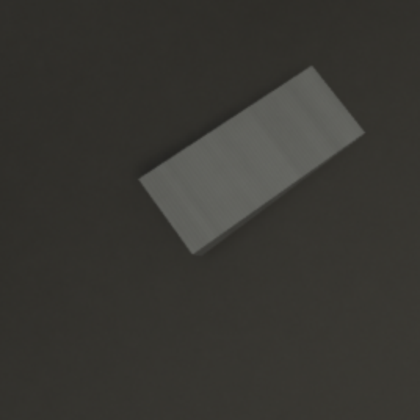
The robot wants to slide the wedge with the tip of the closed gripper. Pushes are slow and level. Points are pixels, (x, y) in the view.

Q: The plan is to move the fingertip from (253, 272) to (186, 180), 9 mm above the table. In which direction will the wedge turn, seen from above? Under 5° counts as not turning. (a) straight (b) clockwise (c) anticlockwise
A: b

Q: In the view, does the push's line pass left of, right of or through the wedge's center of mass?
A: Left of it

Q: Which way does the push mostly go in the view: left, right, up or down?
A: up
